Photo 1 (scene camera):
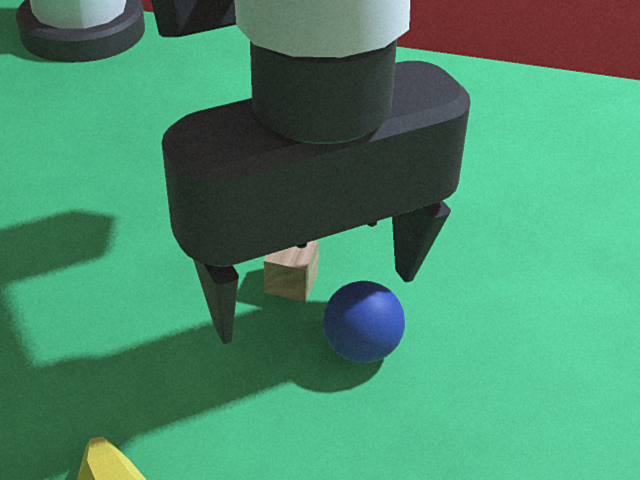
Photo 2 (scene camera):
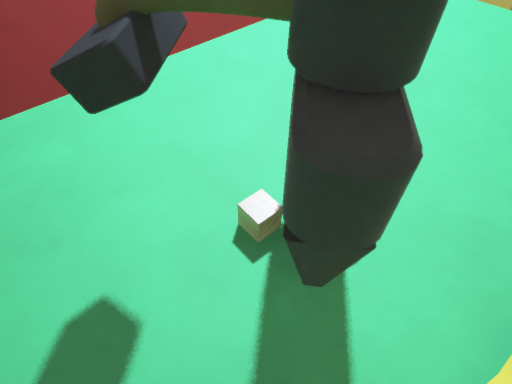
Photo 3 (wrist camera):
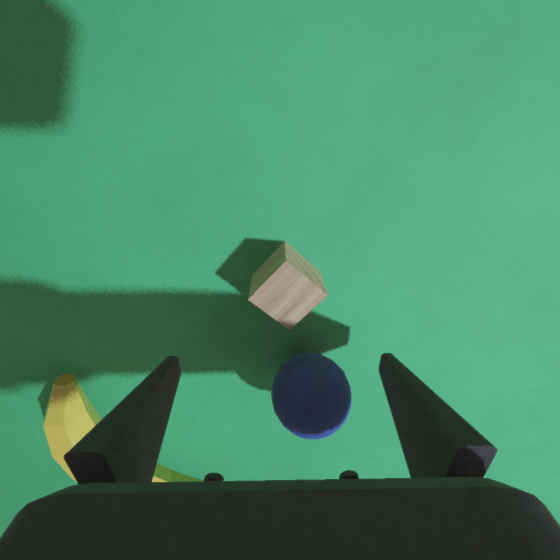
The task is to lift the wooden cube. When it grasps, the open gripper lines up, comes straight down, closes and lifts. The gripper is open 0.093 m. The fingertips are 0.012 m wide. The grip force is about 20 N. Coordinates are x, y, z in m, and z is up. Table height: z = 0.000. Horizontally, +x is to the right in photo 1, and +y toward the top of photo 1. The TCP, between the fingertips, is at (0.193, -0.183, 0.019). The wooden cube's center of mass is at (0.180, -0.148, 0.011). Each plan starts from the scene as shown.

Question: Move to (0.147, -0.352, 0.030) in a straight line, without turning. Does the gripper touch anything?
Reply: Yes.

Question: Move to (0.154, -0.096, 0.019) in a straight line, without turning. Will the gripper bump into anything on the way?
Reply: No.

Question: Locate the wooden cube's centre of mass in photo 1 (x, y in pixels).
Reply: (291, 267)

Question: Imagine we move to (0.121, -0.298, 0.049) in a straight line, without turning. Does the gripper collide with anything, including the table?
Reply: Yes.

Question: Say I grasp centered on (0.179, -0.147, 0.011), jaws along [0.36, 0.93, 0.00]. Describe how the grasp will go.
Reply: It's held firmly, and lifts cleanly.

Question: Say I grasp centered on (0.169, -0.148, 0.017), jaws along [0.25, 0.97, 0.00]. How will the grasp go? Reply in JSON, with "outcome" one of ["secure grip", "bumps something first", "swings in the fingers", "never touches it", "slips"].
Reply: {"outcome": "secure grip"}

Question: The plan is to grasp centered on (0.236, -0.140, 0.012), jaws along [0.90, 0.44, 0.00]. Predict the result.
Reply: A finger hits the wooden cube on the way in.

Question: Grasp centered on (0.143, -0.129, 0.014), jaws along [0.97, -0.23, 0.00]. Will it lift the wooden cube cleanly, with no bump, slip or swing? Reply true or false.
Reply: false

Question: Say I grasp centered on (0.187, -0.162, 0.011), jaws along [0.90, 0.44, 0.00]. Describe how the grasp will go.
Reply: It slips out as the fingers close.

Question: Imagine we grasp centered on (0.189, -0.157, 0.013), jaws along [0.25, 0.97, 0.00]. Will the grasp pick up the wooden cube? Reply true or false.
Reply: true

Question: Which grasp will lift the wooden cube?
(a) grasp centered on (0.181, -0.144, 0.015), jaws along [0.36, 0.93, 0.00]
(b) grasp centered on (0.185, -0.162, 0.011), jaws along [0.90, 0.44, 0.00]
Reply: (a)

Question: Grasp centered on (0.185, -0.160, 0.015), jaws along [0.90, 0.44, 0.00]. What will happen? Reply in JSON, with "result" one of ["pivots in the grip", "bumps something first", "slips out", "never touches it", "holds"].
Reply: {"result": "slips out"}

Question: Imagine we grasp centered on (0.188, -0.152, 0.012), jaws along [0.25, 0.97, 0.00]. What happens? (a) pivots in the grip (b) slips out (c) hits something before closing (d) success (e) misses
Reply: d

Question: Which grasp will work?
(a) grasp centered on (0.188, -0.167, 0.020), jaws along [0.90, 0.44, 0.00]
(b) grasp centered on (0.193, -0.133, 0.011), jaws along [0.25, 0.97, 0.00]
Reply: (b)
